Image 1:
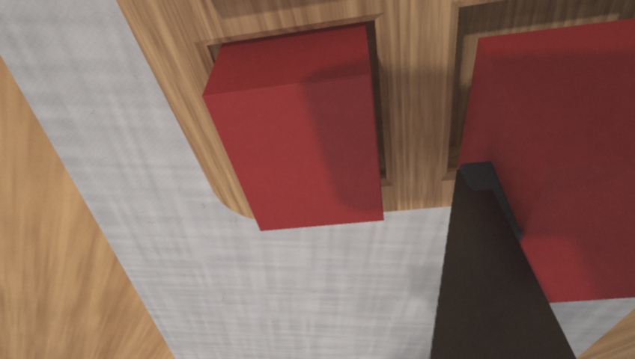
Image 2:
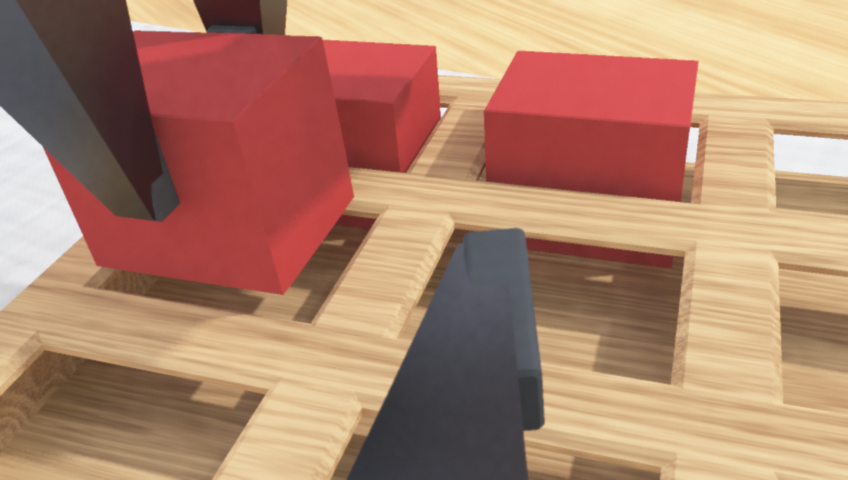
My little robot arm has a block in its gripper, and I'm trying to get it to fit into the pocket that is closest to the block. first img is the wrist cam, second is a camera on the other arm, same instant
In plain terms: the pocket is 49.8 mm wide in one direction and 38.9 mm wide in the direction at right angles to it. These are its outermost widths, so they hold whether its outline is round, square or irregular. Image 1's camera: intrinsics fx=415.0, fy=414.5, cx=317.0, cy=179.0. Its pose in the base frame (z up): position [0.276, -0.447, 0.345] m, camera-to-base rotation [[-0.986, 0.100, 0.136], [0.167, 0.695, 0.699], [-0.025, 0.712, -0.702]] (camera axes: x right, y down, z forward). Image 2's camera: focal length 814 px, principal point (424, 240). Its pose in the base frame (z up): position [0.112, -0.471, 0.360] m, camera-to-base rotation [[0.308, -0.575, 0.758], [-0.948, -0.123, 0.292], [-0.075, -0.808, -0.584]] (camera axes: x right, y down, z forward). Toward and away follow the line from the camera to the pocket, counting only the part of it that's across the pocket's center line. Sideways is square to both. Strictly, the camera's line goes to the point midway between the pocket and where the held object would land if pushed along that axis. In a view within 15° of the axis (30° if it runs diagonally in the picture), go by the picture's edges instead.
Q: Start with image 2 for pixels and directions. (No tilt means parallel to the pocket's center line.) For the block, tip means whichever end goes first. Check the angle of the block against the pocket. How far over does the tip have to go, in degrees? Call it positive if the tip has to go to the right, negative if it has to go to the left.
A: -2.5°
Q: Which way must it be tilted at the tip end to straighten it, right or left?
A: left
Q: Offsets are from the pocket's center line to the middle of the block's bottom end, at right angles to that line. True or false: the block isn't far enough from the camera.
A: False
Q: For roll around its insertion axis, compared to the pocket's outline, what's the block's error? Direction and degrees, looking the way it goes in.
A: Clockwise 1.9°
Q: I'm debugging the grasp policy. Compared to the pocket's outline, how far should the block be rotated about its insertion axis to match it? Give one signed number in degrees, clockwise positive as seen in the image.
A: -1.9°
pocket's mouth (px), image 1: (534, 97)
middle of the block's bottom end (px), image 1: (536, 113)
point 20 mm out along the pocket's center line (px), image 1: (566, 150)
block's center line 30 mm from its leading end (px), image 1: (592, 208)
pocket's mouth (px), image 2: (243, 243)
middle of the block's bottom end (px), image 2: (229, 231)
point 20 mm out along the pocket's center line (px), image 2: (223, 165)
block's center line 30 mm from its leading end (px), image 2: (190, 109)
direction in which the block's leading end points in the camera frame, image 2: [0.12, 0.80, 0.59]
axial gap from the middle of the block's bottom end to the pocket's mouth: 2.9 mm
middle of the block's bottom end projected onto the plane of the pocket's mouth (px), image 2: (232, 242)
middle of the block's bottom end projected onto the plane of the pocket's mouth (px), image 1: (532, 106)
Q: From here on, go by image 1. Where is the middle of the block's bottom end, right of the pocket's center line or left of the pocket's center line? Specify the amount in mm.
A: left, 1.4 mm
